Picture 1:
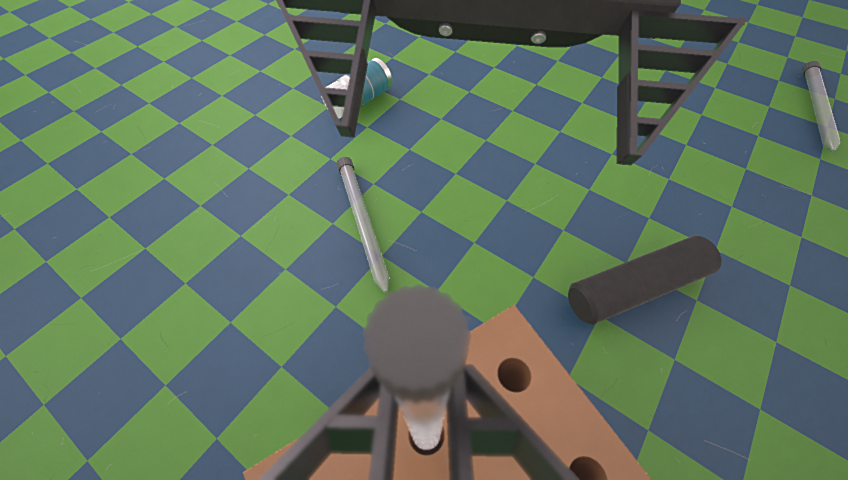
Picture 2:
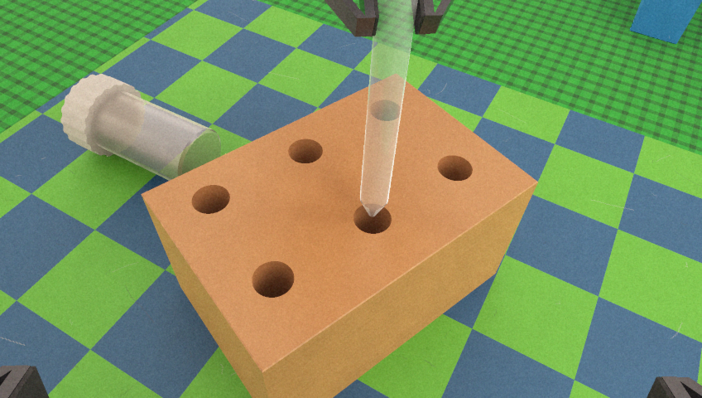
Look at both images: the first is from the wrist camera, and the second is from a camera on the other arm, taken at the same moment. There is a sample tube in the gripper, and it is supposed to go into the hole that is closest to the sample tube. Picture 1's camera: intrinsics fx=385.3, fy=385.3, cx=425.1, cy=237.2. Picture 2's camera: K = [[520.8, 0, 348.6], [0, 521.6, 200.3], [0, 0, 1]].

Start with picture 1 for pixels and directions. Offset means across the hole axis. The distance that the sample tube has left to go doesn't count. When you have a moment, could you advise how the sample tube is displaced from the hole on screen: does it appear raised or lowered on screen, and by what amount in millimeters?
Lowered, 0.6 mm
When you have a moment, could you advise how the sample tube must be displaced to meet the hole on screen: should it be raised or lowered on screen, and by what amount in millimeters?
Raised, 0.6 mm
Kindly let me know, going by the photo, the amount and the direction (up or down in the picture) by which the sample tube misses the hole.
Down, 0.6 mm
